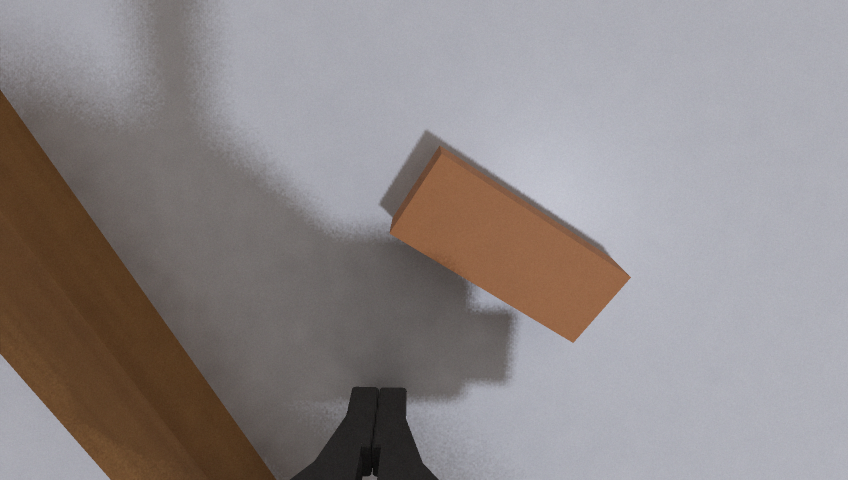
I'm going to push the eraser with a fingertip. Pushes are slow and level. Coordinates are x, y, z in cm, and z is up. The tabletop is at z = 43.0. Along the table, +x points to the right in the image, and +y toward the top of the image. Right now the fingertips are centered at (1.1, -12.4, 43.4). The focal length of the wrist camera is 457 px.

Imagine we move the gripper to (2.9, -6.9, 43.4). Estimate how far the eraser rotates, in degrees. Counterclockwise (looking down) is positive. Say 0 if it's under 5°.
-30
